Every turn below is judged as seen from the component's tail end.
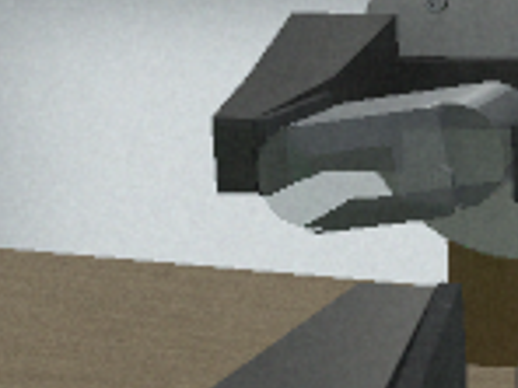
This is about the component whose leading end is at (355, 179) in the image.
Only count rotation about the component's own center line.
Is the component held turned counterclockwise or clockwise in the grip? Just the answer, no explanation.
Clockwise
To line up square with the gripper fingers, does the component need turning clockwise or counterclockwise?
Counterclockwise
